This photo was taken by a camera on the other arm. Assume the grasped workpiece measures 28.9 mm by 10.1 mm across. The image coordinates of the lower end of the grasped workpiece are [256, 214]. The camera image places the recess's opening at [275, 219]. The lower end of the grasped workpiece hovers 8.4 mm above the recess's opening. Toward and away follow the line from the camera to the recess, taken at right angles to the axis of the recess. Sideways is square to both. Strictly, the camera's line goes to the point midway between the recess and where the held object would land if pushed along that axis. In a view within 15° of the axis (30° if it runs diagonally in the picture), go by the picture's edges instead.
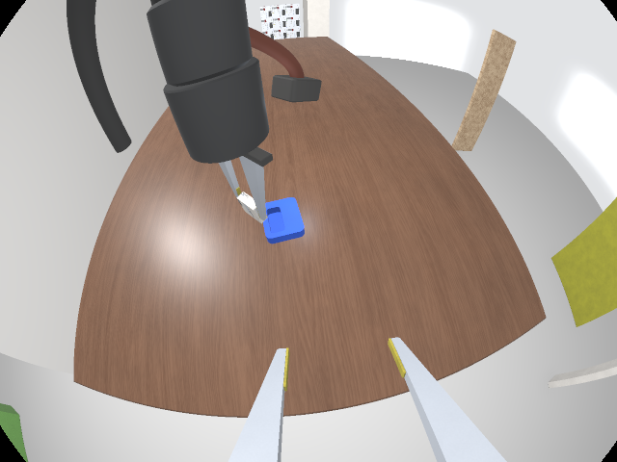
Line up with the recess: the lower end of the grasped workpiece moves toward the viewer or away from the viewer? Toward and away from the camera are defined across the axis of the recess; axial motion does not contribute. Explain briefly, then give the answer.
Bottom at [256, 214], recess at [275, 219]
Gap along the axis ≈ 8.4 mm
Pushed straight in, it lands at [257, 218]
Its miss has a component of 5.7 px away from the viewer
Scale that way ≈ 0.7 px/mm
Offset = 5.7 / 0.7 = 8.1 mm
So: toward
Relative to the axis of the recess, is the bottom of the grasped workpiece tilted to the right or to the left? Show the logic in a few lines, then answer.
Bottom at [256, 214]
20 mm back along its center line: [249, 203]
If it were straight, that would be at [252, 202]
The difference has a component of 2.5 px to the left
At about 0.96 px/mm, that's 2.5 / 0.96 = 2.6 mm
Its rear end leans asin(2.6 / 20) = 7° that way, so its bottom points to the right
So: right
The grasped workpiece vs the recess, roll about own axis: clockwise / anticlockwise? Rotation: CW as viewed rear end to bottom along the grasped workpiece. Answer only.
anticlockwise
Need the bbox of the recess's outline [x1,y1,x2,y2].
[266, 206, 285, 233]
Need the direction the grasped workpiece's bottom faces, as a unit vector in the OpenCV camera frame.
[0.13, 0.50, 0.86]
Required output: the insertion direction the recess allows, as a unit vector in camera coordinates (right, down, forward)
[0.01, 0.55, 0.84]
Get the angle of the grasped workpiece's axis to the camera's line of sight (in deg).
41 degrees
